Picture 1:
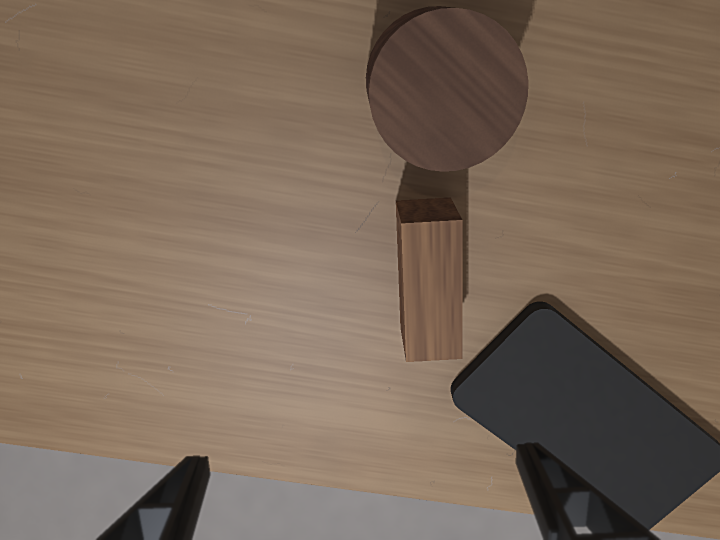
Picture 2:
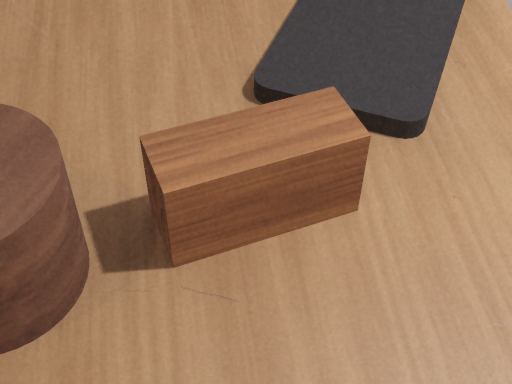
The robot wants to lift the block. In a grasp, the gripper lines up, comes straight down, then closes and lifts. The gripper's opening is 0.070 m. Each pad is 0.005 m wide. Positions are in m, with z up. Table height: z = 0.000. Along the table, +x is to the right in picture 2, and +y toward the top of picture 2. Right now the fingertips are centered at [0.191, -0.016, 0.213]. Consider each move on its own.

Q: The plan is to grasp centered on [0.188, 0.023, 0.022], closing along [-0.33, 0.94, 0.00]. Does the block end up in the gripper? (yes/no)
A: yes

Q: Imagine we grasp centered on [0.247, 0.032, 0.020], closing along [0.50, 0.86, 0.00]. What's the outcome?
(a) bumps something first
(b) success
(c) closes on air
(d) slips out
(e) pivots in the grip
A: d

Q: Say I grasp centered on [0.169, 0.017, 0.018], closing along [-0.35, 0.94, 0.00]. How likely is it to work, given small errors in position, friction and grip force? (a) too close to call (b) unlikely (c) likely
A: b

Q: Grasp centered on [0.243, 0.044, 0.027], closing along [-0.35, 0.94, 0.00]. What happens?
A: It's held firmly, and lifts cleanly.

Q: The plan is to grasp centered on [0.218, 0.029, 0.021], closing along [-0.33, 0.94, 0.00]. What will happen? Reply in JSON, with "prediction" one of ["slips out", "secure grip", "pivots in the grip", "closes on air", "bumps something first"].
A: {"prediction": "secure grip"}

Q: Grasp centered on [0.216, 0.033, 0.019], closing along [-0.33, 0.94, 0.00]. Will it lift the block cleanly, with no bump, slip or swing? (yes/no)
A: yes
